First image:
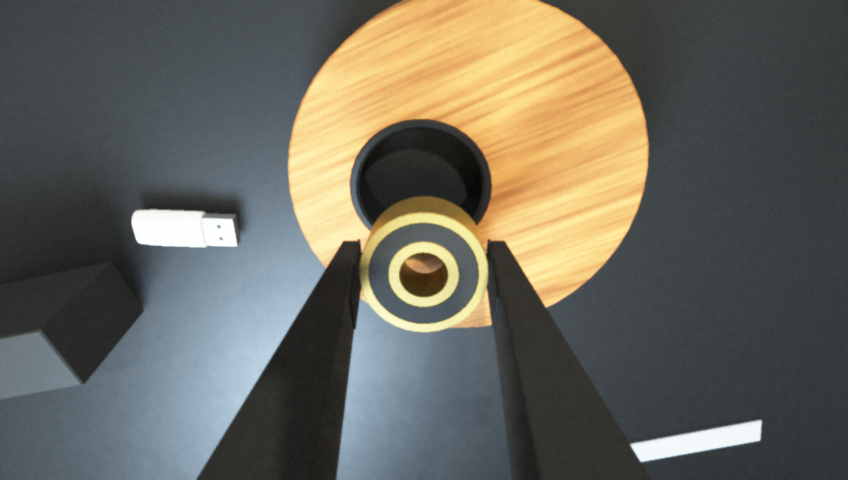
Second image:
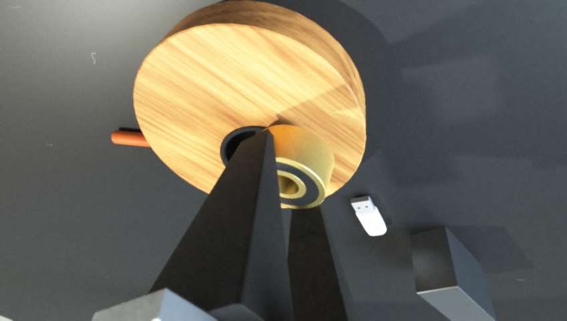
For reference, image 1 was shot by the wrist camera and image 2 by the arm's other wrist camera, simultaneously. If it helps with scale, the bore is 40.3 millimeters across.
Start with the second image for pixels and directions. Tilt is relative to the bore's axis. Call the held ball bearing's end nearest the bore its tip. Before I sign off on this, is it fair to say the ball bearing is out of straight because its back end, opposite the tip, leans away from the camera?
Yes

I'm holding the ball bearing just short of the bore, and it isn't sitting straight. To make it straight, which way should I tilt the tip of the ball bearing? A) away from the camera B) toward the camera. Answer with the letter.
A

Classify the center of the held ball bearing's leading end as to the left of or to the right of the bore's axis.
Right

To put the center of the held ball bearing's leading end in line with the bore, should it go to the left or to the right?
Left

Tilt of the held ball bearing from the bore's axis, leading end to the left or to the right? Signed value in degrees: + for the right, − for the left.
6.6

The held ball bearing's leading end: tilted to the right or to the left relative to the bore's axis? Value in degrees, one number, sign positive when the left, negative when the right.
-6.6

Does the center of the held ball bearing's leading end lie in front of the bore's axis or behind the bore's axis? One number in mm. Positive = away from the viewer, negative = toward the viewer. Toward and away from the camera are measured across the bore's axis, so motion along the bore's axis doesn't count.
-15.0

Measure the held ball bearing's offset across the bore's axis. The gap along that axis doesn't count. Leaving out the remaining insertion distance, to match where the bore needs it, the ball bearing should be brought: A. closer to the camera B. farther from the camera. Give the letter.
B

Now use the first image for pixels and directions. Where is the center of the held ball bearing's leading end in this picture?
(424, 252)

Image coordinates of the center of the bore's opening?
(420, 190)

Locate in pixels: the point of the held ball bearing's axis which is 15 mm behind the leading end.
(423, 270)

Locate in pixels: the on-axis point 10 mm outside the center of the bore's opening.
(420, 203)

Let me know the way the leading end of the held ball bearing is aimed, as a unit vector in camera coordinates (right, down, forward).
[0.02, -0.34, 0.94]

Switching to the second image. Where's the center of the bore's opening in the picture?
(262, 161)

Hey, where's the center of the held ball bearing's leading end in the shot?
(294, 154)

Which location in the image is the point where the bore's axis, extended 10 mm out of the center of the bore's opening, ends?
(258, 175)

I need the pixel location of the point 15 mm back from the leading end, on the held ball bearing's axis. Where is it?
(285, 178)

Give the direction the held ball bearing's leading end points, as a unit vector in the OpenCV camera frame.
[0.30, -0.76, 0.58]

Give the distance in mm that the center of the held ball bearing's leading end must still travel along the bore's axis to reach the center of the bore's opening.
3.9 mm

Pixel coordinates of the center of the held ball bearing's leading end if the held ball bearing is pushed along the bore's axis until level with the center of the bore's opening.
(295, 148)

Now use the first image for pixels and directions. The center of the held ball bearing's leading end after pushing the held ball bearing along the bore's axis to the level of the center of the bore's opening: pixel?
(424, 246)

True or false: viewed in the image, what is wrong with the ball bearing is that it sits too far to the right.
True
